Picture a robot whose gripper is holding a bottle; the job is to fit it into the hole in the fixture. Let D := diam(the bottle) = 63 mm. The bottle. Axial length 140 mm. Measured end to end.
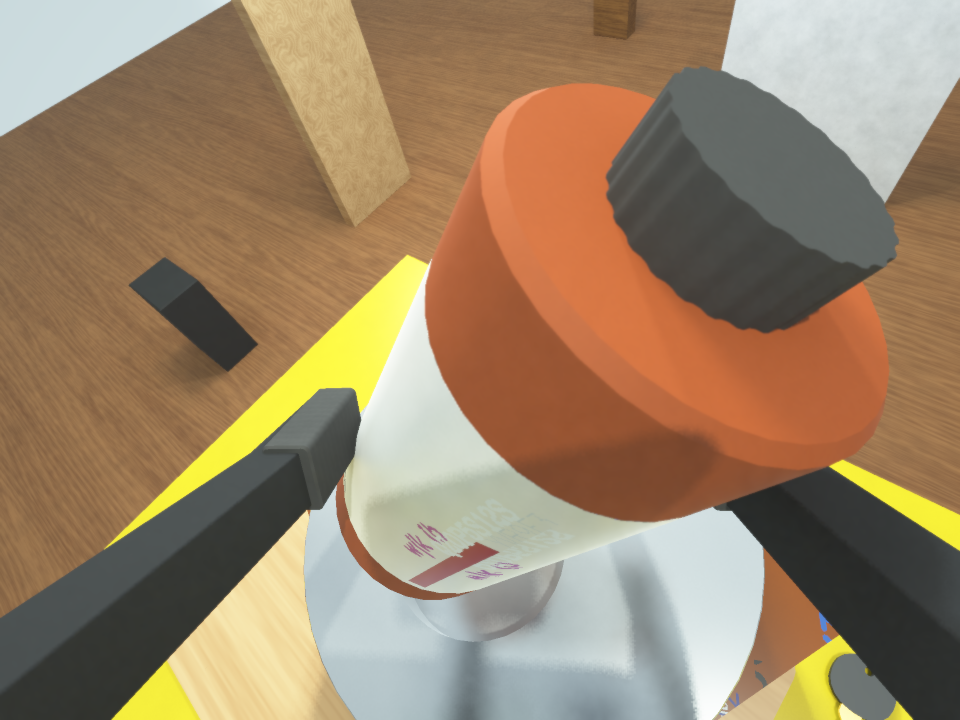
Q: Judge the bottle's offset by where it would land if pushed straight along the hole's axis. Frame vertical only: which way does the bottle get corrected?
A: Toward the bottom
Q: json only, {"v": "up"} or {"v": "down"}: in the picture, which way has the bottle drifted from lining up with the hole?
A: {"v": "up"}
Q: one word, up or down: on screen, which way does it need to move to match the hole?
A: down
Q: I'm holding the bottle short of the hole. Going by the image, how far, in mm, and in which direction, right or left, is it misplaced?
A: 6 mm, left
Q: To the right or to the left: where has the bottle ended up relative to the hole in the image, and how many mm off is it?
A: To the left, 6 mm
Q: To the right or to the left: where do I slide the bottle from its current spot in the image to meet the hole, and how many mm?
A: To the right, 6 mm
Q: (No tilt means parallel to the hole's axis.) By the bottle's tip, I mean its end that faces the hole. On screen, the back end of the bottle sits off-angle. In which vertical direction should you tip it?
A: Up
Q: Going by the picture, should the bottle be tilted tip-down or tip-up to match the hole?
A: tip-down
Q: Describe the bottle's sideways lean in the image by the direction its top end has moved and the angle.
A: Right, 32°
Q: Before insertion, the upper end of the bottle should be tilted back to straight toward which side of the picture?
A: Left
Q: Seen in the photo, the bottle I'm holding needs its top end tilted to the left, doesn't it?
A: Yes
